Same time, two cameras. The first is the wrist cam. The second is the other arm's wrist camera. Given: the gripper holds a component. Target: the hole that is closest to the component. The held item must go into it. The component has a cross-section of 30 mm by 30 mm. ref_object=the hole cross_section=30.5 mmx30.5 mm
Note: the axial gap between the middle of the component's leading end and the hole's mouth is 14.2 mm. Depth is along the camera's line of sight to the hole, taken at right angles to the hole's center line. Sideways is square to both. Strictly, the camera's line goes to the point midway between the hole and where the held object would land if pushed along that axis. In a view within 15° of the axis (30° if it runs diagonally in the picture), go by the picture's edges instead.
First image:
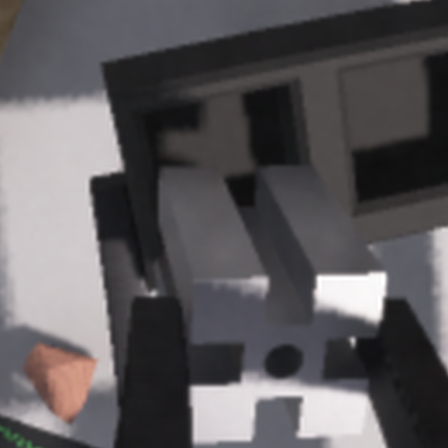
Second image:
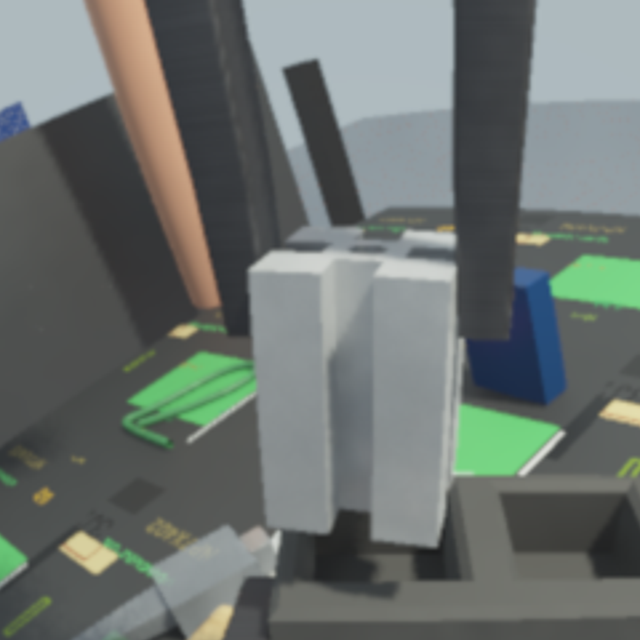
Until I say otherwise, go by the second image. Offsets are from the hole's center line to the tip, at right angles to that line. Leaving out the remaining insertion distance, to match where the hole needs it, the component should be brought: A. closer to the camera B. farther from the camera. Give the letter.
B

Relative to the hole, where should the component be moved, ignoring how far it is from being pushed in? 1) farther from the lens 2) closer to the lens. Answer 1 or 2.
1

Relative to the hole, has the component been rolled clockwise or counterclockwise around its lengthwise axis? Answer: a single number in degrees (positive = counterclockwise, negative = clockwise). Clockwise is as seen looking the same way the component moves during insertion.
-12

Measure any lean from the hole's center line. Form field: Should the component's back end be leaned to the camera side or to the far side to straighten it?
The back end should be leaned 3° to the camera side.

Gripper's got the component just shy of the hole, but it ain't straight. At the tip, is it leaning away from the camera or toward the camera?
Toward

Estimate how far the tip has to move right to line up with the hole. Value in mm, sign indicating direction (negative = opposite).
2.8

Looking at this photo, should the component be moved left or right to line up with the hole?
It should be moved right.
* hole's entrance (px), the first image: [229, 169]
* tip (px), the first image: [233, 237]
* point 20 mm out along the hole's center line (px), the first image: [248, 213]
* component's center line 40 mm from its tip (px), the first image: [275, 342]
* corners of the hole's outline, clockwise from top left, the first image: [143, 117], [291, 86], [308, 218], [169, 248]
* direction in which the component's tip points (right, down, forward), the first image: [-0.04, -0.43, 0.90]
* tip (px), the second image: [367, 491]
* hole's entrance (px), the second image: [381, 526]
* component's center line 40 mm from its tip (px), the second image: [367, 285]
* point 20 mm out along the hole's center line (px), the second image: [382, 443]
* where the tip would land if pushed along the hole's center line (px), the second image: [367, 550]
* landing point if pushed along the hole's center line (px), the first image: [221, 205]
